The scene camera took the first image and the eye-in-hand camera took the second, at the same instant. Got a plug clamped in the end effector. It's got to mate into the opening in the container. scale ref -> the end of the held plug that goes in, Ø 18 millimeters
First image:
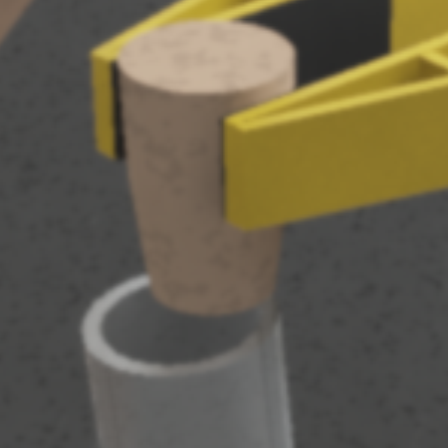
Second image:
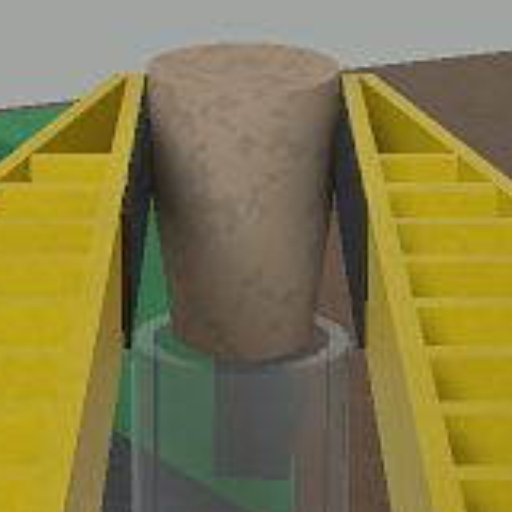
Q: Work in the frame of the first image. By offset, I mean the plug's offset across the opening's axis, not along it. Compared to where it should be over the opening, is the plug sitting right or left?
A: right

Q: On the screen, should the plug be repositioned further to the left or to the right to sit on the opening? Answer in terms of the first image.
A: It should be repositioned further to the left.

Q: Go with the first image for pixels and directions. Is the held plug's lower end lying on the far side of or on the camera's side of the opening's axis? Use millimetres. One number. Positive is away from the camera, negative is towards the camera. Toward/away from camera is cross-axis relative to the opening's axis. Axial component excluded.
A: 3.0

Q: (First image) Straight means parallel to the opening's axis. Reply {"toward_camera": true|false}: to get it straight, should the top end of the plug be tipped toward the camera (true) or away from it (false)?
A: {"toward_camera": true}

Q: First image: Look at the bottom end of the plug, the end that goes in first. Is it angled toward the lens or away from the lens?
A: toward
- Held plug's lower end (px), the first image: [212, 284]
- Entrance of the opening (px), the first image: [180, 320]
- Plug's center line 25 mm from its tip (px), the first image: [207, 79]
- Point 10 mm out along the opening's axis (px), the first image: [170, 244]
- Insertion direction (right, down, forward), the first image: [0.08, 0.76, 0.64]
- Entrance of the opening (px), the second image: [241, 337]
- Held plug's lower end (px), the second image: [242, 330]
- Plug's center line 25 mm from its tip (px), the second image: [243, 94]
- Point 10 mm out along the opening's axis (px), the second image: [242, 243]
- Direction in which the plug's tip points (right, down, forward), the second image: [0.00, 0.98, 0.21]
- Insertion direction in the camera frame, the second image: [-0.01, 0.99, 0.12]
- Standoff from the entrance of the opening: 2.4 mm
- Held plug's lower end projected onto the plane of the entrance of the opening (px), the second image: [242, 353]
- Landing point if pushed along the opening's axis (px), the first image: [214, 301]
